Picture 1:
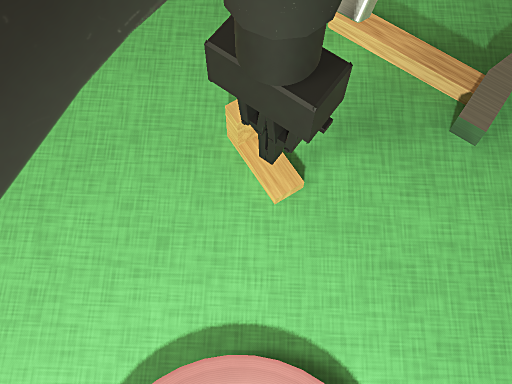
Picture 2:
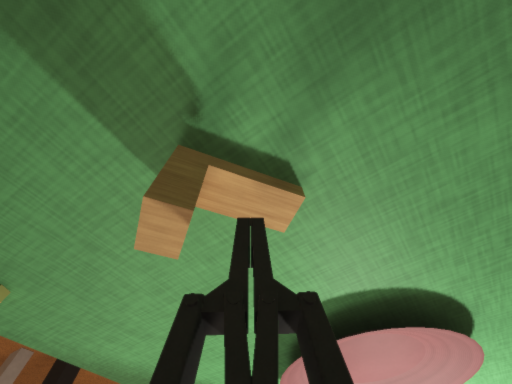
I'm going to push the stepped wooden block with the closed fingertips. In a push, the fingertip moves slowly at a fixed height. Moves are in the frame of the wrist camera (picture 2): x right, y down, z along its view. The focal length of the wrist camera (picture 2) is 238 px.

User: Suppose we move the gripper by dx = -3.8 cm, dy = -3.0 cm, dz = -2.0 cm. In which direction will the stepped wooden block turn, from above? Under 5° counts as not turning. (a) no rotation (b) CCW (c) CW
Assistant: b

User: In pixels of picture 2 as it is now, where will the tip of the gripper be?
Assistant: (169, 172)
